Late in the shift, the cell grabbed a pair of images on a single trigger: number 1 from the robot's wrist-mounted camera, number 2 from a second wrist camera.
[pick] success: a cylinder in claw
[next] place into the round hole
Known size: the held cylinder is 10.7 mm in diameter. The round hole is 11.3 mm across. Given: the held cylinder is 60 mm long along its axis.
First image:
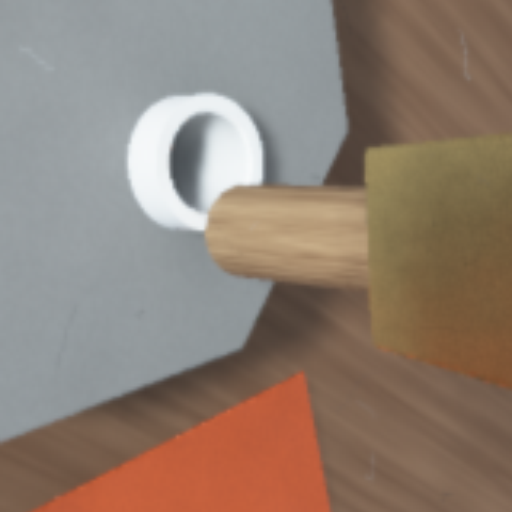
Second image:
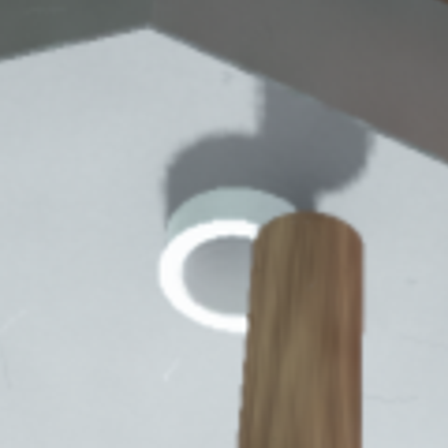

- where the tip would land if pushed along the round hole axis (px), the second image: (308,244)
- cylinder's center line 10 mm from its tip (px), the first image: (299,234)
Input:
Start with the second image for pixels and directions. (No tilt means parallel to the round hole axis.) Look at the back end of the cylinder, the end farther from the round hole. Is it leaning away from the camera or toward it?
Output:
Away
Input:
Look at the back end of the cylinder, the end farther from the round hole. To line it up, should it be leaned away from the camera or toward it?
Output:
Toward it
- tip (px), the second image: (308,248)
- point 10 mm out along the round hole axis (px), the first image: (273,163)
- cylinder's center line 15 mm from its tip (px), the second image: (302,375)
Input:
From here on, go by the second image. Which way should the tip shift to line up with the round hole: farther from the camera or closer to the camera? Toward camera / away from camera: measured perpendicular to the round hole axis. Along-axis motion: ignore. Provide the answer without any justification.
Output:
farther
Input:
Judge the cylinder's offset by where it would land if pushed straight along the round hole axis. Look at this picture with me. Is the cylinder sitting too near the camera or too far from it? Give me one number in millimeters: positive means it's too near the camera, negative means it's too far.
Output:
+6 mm
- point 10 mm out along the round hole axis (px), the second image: (227,353)
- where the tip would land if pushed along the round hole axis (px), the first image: (240,230)
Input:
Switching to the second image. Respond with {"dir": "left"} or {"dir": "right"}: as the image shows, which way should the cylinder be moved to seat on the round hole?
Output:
{"dir": "left"}
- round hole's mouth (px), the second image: (236,278)
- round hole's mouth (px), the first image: (211,163)
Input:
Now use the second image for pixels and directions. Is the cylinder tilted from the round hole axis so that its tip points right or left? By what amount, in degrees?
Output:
1° left
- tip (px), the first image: (244,230)
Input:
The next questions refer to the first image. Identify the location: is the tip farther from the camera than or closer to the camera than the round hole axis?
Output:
farther
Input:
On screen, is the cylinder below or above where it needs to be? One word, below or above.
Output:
below
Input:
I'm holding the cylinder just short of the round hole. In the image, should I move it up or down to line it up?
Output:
up
